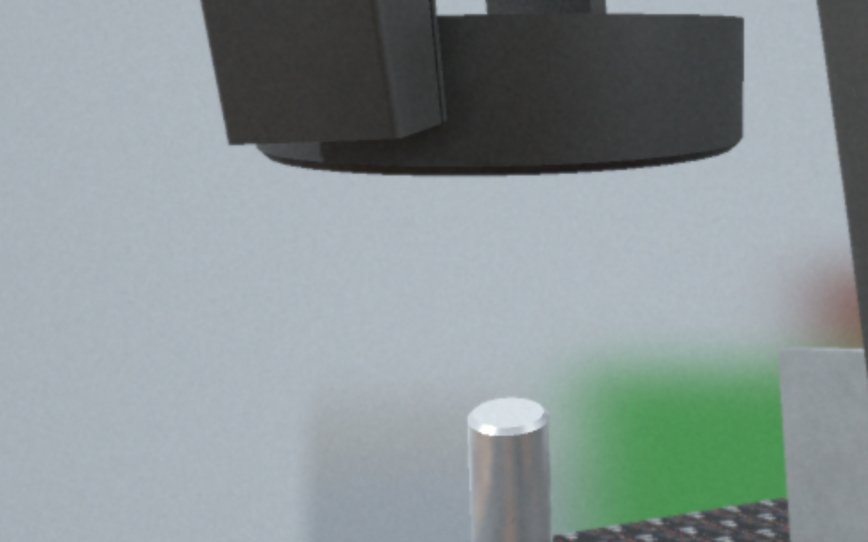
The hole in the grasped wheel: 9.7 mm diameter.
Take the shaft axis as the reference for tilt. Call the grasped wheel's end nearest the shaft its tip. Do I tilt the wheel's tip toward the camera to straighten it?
No.
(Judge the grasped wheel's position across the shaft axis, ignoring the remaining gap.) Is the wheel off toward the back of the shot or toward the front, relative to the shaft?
Toward the front
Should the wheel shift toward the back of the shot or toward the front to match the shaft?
Toward the back
